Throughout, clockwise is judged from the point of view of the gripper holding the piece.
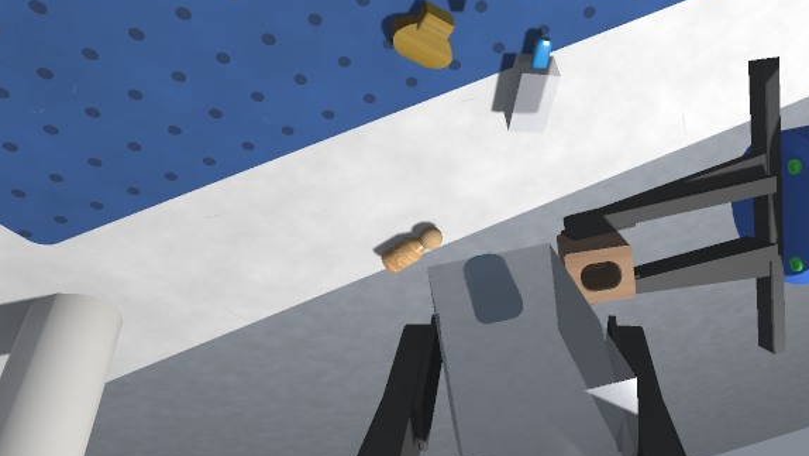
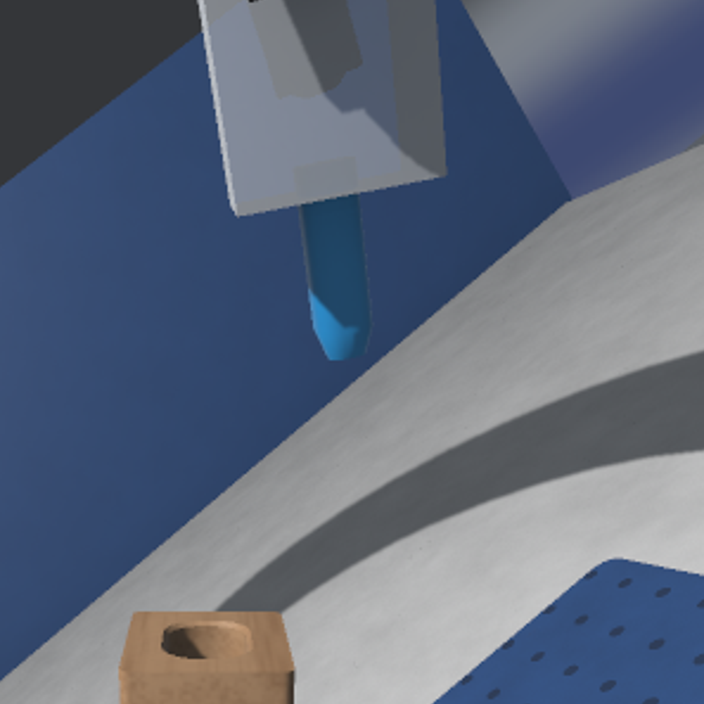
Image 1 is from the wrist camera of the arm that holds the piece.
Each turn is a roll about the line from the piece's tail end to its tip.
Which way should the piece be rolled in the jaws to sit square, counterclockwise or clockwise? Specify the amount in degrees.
clockwise, 7°

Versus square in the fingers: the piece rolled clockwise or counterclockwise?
counterclockwise
